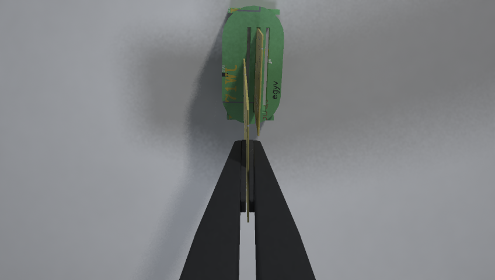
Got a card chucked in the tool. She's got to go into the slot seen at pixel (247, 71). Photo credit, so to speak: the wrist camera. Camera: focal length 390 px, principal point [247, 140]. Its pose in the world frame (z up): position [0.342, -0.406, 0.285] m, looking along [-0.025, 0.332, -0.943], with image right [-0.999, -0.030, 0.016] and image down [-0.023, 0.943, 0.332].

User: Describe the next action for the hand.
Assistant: Swing the card's rear end 6° toward the top of the picture, pivoting on its leading end. Shift the card 0.0023 m to the right and 0.0157 m toward the top of the picture. Then push it straight in.
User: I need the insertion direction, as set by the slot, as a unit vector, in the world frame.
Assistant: [0.00, 0.00, -1.00]
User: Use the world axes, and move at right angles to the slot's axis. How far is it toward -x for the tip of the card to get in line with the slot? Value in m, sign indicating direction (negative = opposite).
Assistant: 0.0019
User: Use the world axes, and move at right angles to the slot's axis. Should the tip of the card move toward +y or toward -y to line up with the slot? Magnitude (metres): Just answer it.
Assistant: -y, 0.0158 m
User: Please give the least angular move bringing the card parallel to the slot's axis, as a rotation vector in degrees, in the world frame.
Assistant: [6, 1, 0]
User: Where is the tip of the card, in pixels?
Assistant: [244, 101]
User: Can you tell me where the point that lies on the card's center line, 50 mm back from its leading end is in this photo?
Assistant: [246, 134]
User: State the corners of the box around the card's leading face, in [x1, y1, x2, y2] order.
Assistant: [243, 60, 245, 139]
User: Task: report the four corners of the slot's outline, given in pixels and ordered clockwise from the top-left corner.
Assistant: [247, 27], [250, 28], [248, 111], [245, 111]
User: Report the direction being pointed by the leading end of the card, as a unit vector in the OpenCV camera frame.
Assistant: [-0.03, -0.42, 0.91]
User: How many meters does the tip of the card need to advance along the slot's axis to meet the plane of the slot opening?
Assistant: Unclear from nearly end-on: probably 0.0110 to 0.0370 m. A side view would settle it.
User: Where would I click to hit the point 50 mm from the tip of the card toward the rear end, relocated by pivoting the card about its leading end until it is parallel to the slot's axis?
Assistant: [245, 125]
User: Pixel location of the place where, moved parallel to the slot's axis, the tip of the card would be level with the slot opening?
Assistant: [244, 94]
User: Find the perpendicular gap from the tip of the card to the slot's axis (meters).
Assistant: 0.0159 m
